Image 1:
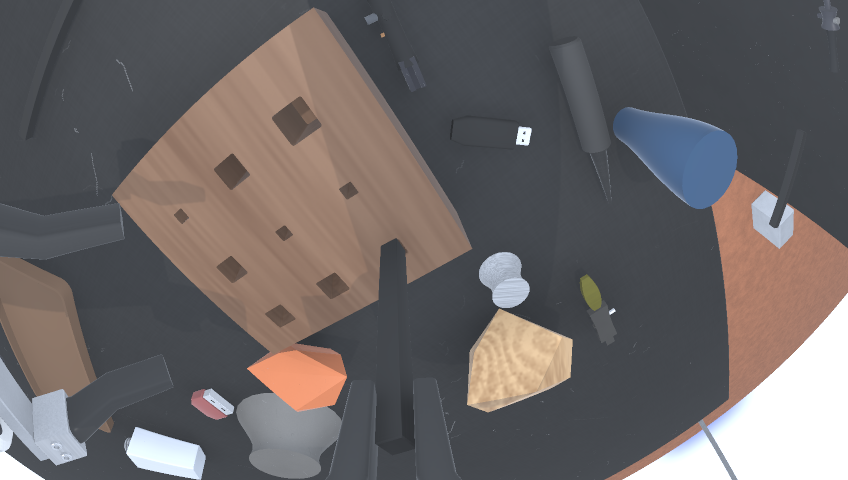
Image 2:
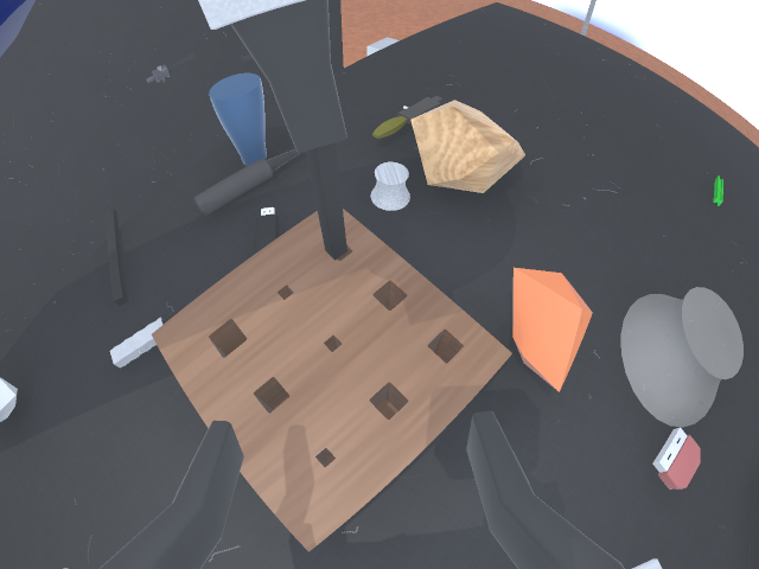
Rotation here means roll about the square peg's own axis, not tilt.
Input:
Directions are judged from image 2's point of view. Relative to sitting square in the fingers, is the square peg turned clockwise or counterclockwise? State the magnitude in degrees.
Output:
counterclockwise, 27.5°

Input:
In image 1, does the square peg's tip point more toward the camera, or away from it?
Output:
away

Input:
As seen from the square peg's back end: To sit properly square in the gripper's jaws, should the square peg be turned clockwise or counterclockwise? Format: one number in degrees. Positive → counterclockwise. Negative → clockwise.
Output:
-27.5
